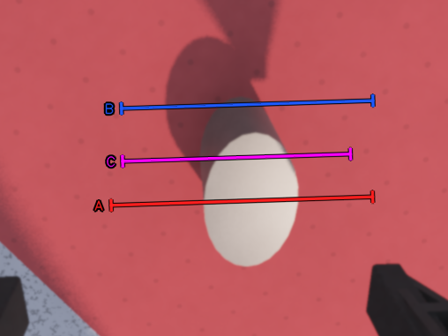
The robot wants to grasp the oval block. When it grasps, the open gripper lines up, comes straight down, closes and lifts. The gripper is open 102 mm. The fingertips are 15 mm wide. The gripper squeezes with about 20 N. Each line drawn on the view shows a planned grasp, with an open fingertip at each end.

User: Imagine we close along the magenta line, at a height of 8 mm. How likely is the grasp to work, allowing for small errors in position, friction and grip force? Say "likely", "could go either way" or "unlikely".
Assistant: likely
